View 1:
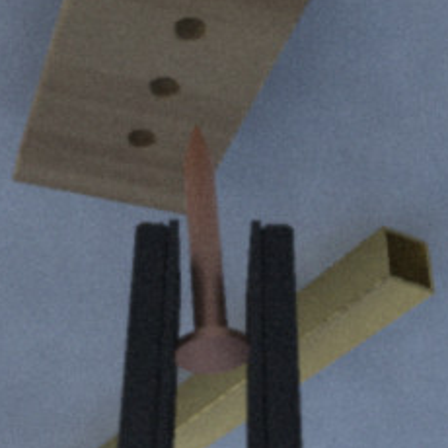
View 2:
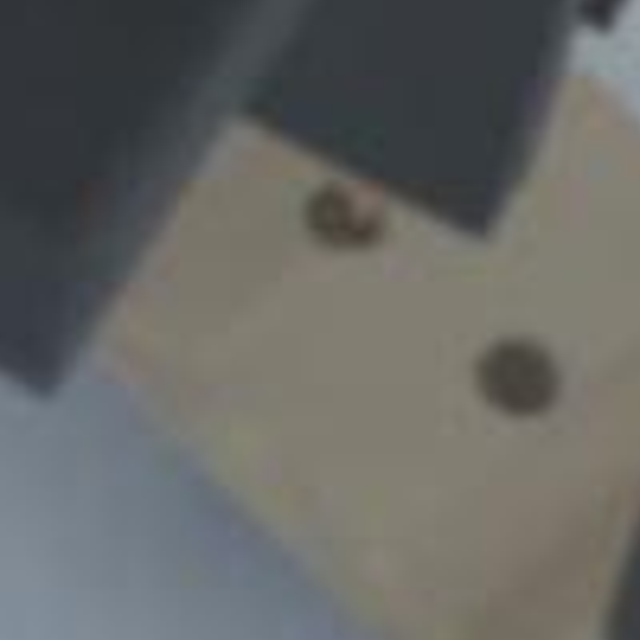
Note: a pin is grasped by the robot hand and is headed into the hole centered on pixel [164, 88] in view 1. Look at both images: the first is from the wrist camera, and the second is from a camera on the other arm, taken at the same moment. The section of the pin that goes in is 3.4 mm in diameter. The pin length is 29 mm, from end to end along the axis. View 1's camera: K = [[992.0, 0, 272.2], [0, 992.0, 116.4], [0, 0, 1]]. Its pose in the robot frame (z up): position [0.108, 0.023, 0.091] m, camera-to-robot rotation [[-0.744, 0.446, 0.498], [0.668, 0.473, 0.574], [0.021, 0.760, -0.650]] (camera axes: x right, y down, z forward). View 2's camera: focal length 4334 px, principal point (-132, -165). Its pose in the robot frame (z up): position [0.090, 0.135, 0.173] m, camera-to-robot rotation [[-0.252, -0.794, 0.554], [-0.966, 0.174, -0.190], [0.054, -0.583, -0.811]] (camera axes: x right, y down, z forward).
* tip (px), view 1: (196, 125)
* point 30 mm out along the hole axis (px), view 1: (149, 307)
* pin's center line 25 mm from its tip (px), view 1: (209, 314)
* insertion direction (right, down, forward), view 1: [-0.02, -0.76, 0.65]
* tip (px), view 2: (362, 215)
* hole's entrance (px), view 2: (346, 213)
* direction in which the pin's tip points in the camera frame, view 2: [-0.03, 0.51, 0.86]
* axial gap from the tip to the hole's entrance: 7.1 mm
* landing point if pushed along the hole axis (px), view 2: (338, 299)
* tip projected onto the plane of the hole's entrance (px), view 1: (198, 80)
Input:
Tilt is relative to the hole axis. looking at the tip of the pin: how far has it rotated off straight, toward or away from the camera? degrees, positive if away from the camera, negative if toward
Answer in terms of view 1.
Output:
+2°
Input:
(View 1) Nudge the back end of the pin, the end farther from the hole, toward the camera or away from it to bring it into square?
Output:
Away from it
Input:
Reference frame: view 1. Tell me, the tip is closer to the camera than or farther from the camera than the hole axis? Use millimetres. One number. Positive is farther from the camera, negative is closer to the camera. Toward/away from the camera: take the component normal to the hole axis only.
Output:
-1.9
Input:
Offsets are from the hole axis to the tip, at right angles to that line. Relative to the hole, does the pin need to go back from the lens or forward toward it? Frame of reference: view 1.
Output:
Back from the lens, 1.9 mm.
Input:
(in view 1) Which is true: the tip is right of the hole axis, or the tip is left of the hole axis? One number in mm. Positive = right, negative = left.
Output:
4.0
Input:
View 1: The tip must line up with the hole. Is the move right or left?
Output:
left
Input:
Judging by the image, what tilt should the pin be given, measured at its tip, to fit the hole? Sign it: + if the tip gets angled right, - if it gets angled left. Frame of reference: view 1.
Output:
5°
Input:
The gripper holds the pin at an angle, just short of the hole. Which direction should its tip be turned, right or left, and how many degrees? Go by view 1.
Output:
Right, 5 degrees
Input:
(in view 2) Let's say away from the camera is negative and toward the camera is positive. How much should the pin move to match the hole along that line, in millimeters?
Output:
-4.3 mm
